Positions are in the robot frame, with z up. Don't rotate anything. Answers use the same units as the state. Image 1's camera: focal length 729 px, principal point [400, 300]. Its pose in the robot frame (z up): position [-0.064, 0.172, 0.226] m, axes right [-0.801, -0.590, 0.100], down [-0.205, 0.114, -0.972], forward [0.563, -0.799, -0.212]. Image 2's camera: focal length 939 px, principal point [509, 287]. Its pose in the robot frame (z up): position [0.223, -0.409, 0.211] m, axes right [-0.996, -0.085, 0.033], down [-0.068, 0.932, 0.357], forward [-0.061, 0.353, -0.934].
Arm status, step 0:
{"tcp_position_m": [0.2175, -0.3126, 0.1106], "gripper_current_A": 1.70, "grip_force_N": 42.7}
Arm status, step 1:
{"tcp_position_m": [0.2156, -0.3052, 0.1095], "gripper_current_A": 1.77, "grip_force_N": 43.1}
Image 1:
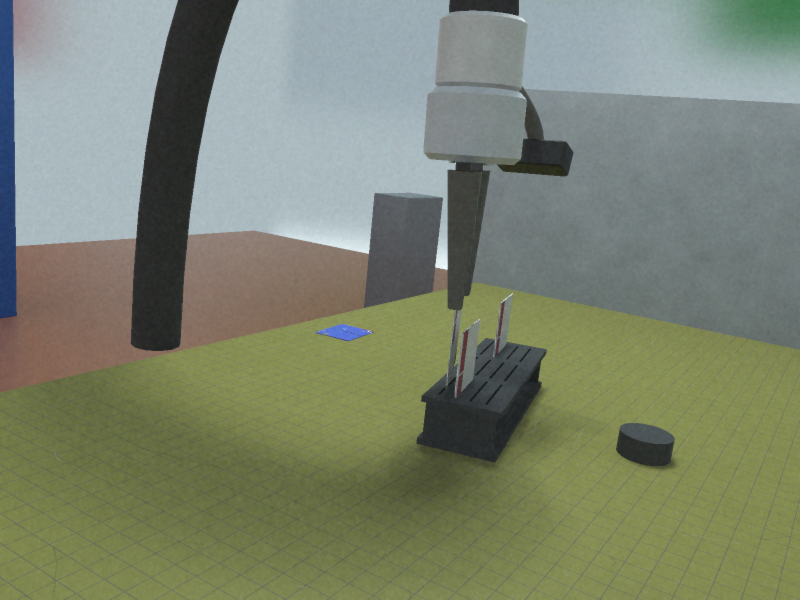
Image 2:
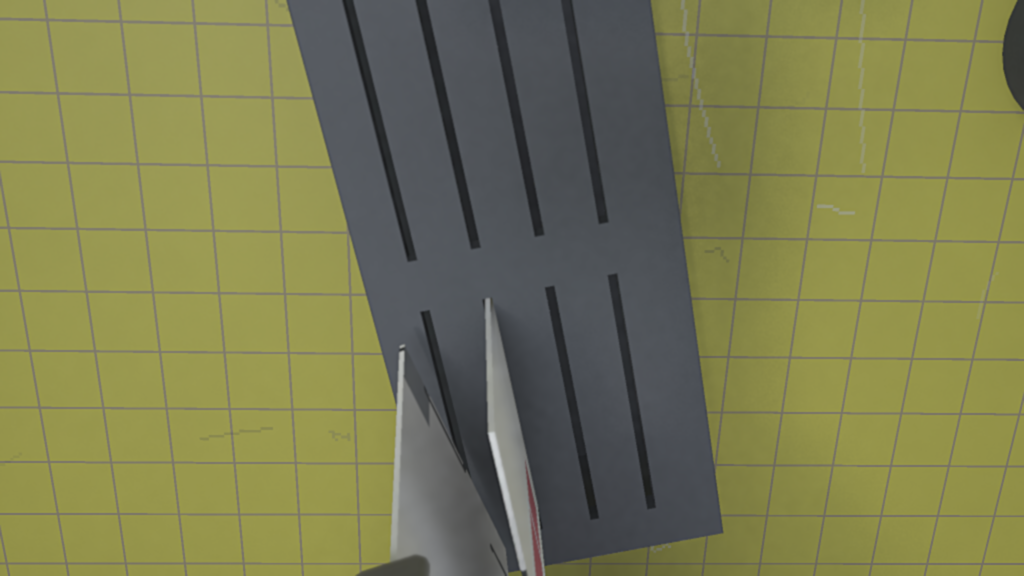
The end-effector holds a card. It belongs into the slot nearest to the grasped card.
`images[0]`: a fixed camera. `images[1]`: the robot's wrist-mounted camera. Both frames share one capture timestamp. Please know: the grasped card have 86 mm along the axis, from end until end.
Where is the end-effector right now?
[0.2156, -0.3052, 0.1095]

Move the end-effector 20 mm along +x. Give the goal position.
[0.2356, -0.3052, 0.1095]
